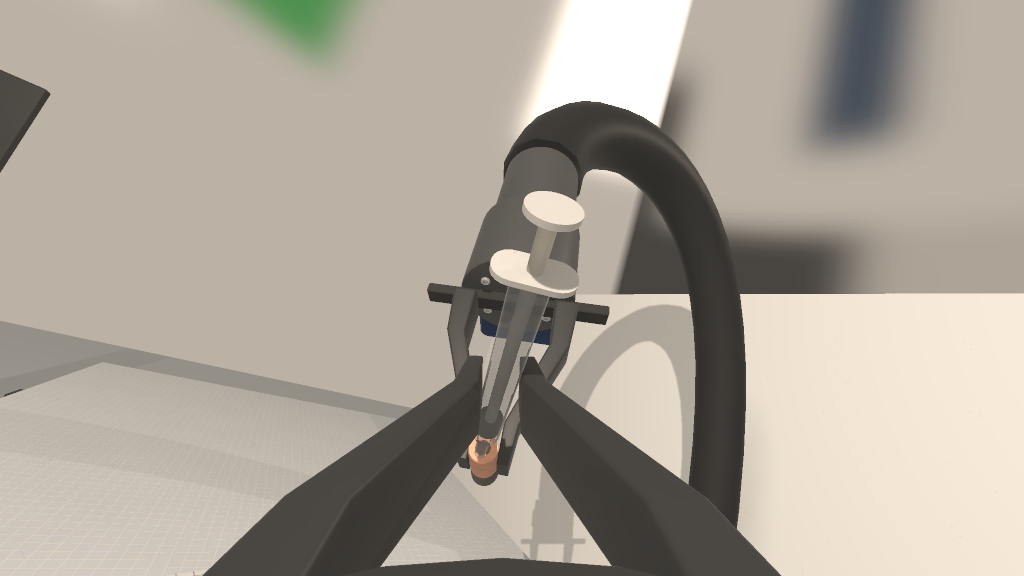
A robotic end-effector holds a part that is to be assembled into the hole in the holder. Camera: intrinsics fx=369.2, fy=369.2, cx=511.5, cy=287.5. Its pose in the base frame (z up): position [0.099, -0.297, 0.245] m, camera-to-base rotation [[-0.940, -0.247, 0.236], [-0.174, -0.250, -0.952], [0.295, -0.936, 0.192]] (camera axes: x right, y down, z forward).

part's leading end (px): (479, 452)
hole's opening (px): (482, 447)
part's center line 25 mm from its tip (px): (490, 419)
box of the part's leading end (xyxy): [474, 447, 485, 458]
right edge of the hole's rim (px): (490, 446)
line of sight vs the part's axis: 23.9°
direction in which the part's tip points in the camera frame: [-0.19, 0.72, 0.67]
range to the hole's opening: 15.4 cm
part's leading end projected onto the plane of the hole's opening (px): (480, 458)
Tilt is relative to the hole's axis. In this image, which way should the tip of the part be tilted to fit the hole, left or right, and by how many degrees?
Right, 9.6 degrees
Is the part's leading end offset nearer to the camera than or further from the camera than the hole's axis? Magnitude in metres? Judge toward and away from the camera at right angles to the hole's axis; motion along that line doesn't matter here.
0.0039 m nearer
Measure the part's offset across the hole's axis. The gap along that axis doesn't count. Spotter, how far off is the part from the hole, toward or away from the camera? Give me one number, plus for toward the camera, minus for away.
+3.9 mm
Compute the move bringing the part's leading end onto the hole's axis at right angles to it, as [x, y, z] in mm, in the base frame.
[0.8, -2.3, 3.4]
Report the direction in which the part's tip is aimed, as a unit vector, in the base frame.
[0.15, -0.78, -0.60]
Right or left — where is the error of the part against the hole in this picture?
Left
